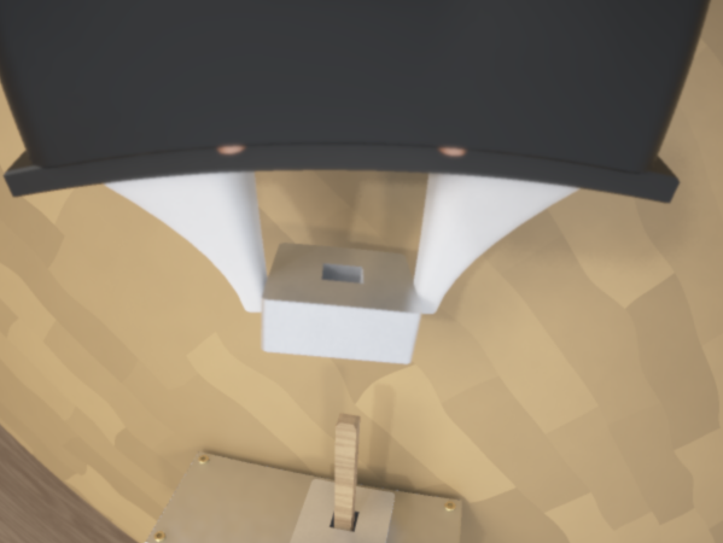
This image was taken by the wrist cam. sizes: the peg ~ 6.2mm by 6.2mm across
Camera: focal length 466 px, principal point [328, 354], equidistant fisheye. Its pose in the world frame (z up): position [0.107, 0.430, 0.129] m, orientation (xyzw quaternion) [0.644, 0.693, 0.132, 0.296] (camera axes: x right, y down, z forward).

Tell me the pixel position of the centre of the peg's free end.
[348, 419]
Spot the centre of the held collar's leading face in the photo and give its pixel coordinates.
[337, 320]
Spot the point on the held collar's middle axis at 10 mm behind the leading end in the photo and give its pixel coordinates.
[341, 283]
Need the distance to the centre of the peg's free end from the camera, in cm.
13.6 cm
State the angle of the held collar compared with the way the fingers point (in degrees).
20°
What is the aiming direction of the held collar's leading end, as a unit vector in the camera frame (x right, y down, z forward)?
[-0.09, 0.82, 0.56]
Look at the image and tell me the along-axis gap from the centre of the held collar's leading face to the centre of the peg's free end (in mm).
34.5 mm
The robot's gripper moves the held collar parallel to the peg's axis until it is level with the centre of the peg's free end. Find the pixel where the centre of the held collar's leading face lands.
[336, 422]
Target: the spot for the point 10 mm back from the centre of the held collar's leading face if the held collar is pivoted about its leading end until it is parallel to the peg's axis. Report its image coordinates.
[337, 283]
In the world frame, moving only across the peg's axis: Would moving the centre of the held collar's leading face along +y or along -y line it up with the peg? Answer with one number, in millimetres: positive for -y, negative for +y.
-3.0
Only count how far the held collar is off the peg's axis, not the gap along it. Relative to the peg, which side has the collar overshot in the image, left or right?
Left
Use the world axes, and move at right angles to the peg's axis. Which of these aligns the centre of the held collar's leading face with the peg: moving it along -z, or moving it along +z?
-z
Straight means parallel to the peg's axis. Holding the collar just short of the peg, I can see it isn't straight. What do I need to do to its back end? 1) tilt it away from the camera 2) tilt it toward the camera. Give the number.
2
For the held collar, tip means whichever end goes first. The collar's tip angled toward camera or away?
toward
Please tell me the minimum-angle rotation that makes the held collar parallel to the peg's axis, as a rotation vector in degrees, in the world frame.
[0, 3, 5]
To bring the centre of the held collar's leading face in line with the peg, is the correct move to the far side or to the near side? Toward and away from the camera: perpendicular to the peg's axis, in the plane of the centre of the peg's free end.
far side
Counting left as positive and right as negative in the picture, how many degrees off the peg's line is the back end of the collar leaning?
-5°
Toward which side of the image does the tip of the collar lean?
Left
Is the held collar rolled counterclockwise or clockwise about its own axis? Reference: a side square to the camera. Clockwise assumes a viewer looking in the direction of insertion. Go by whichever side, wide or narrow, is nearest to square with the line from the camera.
counterclockwise
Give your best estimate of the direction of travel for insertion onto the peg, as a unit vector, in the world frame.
[1.00, 0.00, 0.00]
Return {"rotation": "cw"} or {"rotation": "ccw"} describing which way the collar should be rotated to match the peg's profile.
{"rotation": "cw"}
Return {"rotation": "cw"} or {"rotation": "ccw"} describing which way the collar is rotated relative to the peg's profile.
{"rotation": "ccw"}
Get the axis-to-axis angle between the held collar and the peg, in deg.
5°
